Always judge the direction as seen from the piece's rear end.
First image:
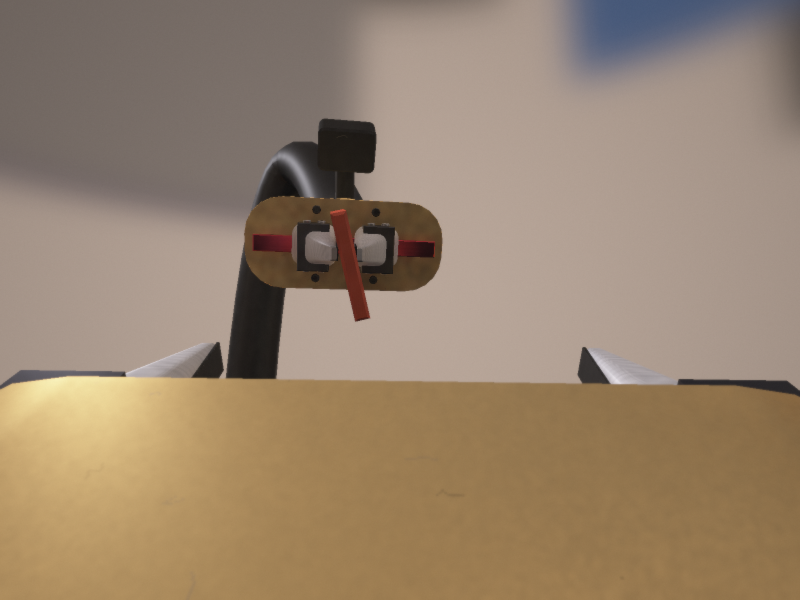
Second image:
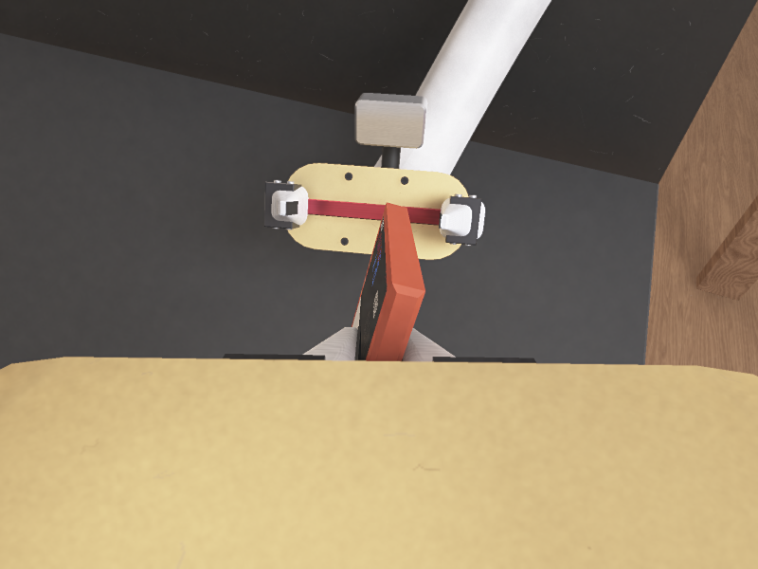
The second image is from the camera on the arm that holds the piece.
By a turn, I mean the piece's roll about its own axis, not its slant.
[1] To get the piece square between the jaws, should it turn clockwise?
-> No

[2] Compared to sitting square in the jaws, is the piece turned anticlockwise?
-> No

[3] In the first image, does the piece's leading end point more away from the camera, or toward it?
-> Toward
